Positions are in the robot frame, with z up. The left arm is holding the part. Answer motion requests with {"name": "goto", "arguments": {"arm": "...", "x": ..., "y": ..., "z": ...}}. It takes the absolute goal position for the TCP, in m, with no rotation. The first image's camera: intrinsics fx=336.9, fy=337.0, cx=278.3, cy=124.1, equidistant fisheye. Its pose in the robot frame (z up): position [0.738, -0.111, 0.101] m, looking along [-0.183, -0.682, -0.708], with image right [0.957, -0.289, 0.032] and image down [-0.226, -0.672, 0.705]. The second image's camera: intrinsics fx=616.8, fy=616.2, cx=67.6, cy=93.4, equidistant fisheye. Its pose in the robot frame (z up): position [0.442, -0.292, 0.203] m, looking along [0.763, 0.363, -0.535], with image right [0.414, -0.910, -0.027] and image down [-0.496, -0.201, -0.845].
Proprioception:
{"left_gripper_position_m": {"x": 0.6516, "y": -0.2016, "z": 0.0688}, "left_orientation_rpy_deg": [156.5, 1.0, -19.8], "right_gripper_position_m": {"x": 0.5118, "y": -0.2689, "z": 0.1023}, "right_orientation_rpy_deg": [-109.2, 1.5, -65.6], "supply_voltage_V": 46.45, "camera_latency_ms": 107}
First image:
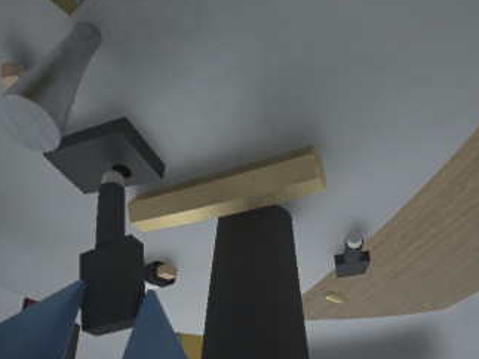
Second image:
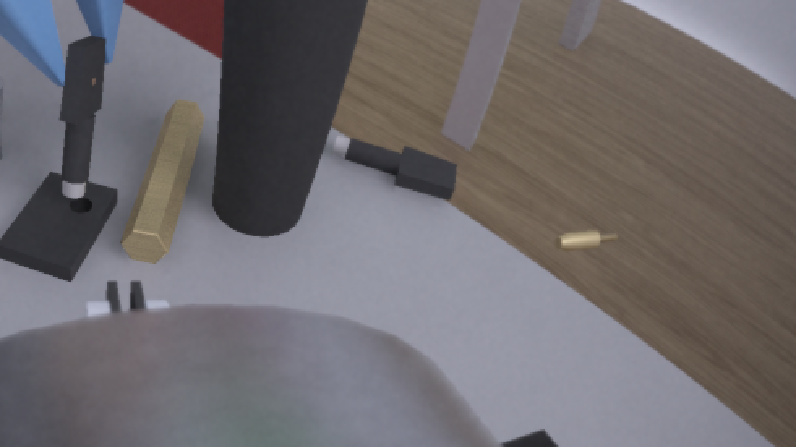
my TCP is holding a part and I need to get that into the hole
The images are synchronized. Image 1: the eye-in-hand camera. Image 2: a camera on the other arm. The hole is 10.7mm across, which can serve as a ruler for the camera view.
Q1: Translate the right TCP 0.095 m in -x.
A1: {"name": "goto", "arguments": {"arm": "right", "x": 0.4168, "y": -0.2689, "z": 0.1023}}

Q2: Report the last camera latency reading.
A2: 107 ms

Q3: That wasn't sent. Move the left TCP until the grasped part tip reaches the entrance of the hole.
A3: {"name": "goto", "arguments": {"arm": "left", "x": 0.6522, "y": -0.2052, "z": 0.0621}}
